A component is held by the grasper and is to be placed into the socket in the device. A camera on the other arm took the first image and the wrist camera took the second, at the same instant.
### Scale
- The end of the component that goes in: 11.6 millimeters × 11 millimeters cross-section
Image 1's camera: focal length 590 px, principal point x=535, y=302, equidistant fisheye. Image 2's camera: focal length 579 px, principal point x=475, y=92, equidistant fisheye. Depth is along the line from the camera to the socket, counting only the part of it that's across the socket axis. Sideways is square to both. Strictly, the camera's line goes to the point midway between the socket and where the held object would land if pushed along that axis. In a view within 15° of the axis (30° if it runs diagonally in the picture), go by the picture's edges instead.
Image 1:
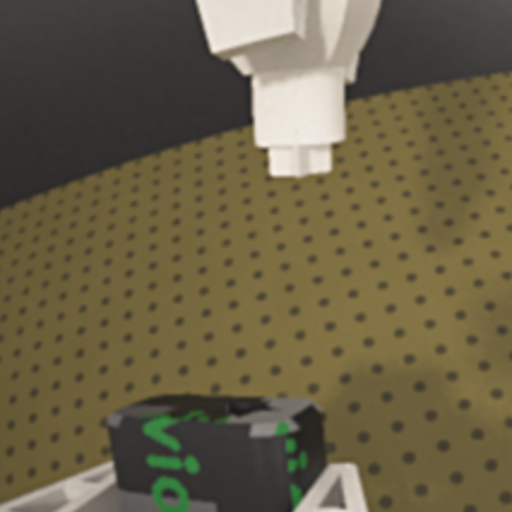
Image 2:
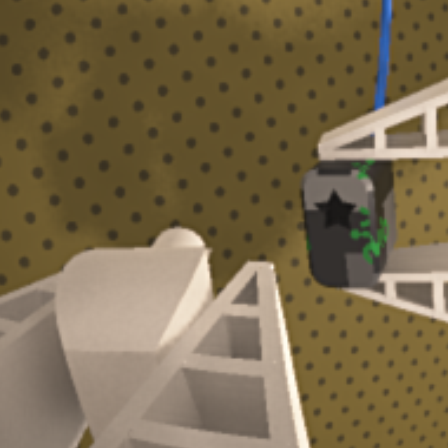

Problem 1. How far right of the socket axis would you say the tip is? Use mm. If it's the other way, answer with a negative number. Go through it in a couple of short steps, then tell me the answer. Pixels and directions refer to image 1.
Tip at x=301, y=171, socket at x=245, y=408
Gap along the axis ≈ 40.2 mm
Pushed straight in, it lands at x=307, y=382
Its miss has a component of 63.5 px right
Scale that way ≈ 5.56 px/mm
Offset = 63.5 / 5.56 = 11.4 mm
So: 11.4
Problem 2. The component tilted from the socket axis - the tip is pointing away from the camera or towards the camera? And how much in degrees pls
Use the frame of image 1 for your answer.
Away, 19 deg
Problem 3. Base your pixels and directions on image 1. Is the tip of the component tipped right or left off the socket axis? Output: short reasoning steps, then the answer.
Tip at x=301, y=171
20 mm back along its center line: x=297, y=67
If it were straight, that would be at x=305, y=72
The difference has a component of 9.9 px left
At about 5.13 px/mm, that's 9.9 / 5.13 = 1.9 mm
Its rear end leans asin(1.9 / 20) = 5° that way, so its tip points right
So: Right
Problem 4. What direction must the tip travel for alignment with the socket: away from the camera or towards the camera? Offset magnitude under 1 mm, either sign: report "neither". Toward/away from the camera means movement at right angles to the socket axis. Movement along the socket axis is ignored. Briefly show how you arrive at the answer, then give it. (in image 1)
Image 1: tip at x=301, y=171, socket at x=245, y=408
Image 2: tip at x=187, y=257, socket at x=335, y=211
Let g be the gap along the axis, d the offset away from image 1's camera, and s the offset to the right in image 1
s ≈ 11.4 mm
In image 1 it looks 43.3 mm out along the axis: 0.98 g + 0.21 d - 0.01 s = 43.3
In image 2 it looks 29.2 mm out along the axis: 0.43 g + 0.82 d - 0.38 s = 29.2
Solving: g = 40.0 mm, d = 19.9 mm
So: Towards
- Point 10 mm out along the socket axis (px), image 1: x=239, y=345
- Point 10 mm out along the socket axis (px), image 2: x=325, y=224
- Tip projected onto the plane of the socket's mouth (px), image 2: x=258, y=200
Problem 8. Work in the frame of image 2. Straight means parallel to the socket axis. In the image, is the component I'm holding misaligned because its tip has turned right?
No
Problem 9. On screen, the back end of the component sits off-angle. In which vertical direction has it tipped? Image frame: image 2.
Up
